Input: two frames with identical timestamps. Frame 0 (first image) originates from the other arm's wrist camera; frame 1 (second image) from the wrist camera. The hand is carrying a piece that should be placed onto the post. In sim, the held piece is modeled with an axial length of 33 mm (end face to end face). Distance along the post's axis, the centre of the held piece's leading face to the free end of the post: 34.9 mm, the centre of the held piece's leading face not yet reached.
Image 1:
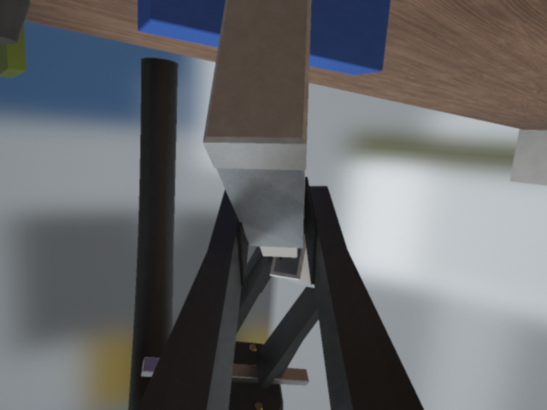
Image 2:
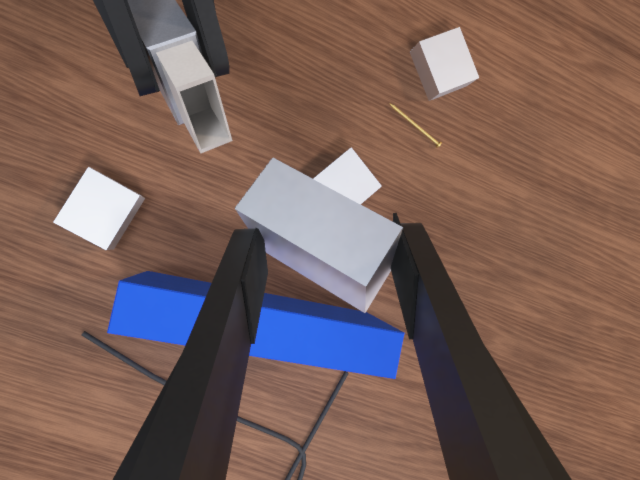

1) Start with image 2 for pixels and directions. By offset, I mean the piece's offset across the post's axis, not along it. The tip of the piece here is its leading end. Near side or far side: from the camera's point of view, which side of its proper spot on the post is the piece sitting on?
Far side
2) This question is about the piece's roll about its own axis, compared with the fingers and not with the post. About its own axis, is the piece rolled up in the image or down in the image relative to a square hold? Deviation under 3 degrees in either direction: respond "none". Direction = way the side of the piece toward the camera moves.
Down
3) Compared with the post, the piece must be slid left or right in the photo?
Left
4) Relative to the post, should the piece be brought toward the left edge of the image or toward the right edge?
It should be brought toward the left edge.
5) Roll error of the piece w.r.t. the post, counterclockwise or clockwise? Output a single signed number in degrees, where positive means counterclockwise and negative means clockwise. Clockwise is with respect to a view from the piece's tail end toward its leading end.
+10.5
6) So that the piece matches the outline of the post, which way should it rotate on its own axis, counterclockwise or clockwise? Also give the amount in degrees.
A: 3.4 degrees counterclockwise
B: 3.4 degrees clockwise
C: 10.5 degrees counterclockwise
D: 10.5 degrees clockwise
D
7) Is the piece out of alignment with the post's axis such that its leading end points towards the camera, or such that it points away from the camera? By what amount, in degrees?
8.1 degrees towards
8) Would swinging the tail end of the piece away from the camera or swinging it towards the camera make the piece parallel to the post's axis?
Towards
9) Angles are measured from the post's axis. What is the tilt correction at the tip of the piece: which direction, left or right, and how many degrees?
Right, 26.9°
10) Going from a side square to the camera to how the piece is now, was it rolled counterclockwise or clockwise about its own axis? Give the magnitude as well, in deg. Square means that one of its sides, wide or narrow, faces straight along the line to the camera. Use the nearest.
14.5 degrees clockwise
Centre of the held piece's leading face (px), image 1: x=290, y=243
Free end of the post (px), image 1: x=282, y=219
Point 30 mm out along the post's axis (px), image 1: x=285, y=246
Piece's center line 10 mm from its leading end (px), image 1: x=302, y=248
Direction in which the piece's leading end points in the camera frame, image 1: [-0.53, -0.32, -0.78]
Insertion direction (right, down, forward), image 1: [-0.07, -0.39, -0.92]
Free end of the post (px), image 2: x=206, y=116
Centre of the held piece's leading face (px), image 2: x=266, y=208
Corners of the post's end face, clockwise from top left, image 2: x=175, y=87, x=213, y=74, x=232, y=140, x=200, y=153
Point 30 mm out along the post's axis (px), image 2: x=250, y=191
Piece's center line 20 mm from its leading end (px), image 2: x=334, y=247
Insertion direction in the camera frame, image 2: [-0.48, -0.74, 0.47]
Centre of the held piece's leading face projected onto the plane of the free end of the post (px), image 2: x=215, y=122
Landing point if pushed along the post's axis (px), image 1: x=288, y=211
